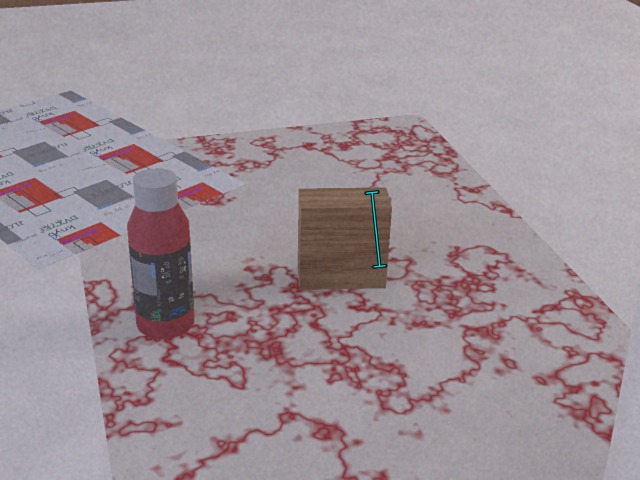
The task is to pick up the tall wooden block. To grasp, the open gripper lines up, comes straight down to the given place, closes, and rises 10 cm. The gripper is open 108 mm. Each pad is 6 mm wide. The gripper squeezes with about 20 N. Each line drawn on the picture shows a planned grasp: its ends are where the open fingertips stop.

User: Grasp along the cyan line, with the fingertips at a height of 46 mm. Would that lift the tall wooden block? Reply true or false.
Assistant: true
